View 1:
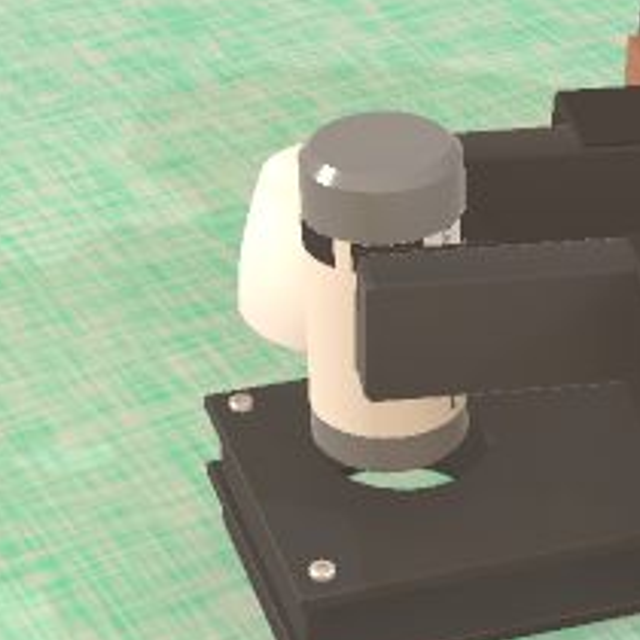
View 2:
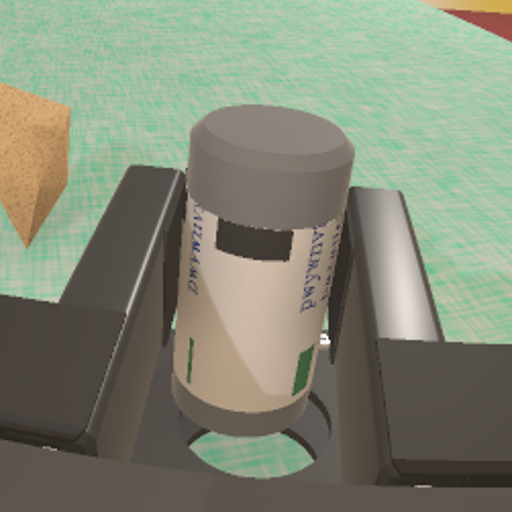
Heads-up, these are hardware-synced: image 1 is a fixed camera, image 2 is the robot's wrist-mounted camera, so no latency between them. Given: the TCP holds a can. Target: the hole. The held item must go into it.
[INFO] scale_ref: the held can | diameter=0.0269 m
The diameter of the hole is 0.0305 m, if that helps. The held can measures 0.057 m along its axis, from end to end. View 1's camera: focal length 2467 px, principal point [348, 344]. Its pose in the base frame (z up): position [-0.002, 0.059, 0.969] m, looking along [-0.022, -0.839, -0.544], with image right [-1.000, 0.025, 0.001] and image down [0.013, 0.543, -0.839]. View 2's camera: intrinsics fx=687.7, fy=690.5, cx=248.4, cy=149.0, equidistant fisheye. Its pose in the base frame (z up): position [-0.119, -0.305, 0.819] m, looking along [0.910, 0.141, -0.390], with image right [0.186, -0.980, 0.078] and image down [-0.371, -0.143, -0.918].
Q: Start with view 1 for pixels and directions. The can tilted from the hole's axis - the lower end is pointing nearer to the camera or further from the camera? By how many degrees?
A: Nearer, 1°
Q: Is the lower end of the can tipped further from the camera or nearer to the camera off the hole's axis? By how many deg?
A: Nearer, 1°
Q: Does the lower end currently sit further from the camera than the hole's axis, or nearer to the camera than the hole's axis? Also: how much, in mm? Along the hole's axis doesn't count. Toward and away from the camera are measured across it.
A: Nearer, 4.2 mm
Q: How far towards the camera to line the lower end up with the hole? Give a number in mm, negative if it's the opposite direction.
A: -4.2
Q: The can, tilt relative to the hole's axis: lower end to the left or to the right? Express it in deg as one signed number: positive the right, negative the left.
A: 2
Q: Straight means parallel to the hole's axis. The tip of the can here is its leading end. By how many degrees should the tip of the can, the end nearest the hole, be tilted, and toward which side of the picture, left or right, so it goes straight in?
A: 2° to the left
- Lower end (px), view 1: [389, 435]
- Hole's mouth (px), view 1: [402, 437]
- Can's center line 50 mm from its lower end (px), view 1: [381, 180]
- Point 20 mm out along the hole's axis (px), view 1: [403, 341]
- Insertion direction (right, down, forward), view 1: [0.00, 0.84, 0.54]
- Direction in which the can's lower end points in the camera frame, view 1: [0.04, 0.85, 0.52]
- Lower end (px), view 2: [239, 397]
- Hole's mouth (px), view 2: [255, 420]
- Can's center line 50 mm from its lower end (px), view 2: [269, 166]
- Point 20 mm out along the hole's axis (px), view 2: [264, 343]
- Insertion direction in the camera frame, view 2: [-0.08, 0.92, 0.39]
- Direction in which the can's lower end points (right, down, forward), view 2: [-0.11, 0.93, 0.36]
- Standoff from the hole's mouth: 3.3 mm
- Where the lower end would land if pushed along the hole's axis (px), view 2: [238, 408]
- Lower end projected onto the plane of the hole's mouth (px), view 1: [389, 451]
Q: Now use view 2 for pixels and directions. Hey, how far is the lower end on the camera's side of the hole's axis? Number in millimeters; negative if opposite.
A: -2.8
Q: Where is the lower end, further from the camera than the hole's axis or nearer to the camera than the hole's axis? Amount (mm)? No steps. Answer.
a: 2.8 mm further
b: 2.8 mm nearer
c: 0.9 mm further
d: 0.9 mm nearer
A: a
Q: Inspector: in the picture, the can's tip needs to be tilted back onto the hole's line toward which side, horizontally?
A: Right
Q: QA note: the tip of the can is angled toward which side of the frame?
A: Left
